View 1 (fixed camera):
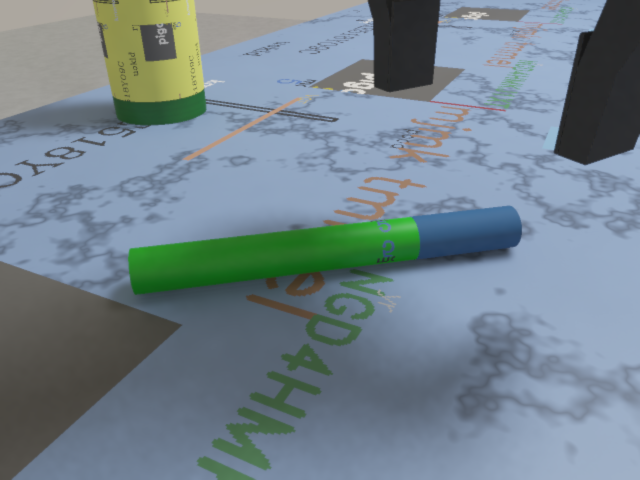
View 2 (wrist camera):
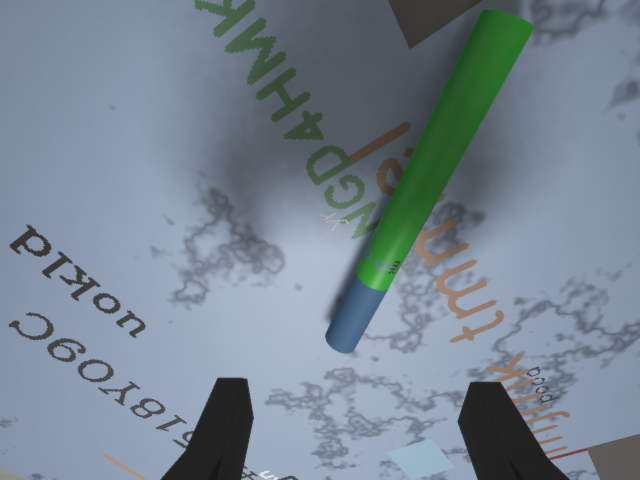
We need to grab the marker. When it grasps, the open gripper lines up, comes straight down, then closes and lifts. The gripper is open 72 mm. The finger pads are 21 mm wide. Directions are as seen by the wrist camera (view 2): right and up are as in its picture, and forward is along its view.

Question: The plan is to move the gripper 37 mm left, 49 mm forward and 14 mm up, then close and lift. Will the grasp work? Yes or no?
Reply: No
